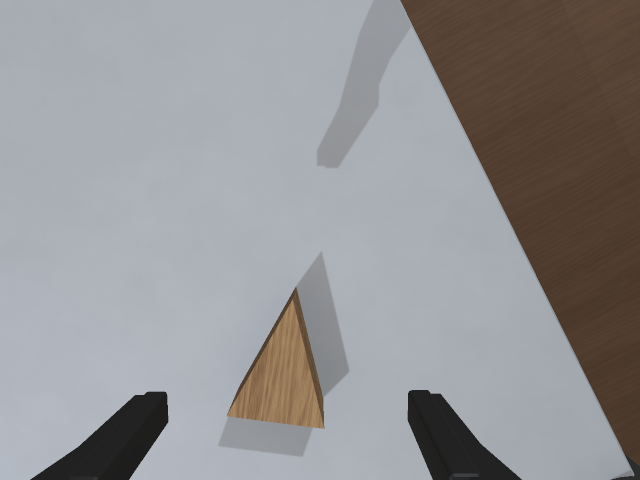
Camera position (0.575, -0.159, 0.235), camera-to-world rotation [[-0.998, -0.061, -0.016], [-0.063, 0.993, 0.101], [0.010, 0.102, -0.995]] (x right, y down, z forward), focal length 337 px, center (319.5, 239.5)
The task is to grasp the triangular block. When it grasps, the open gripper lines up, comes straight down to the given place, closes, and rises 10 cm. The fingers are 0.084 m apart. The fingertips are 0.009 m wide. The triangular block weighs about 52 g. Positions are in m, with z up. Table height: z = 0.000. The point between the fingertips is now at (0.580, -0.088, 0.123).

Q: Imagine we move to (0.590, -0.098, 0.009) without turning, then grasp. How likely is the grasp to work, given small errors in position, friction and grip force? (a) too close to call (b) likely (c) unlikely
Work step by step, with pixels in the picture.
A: Open fingertips: (226, 292) and (349, 292)
Their height above the table: 0.009 m
Way in: clear.
The fingers overlap it by 0.026 m from their tips.
Width at the pads: 0.005 m
Once gripped, the pads press on it about 20° from head-on.
Weight: about 52 g
Center of mass: (283, 369), 0.050 m horizontally from the middle of where it's gripped
The pads can hold that.
Answer: b
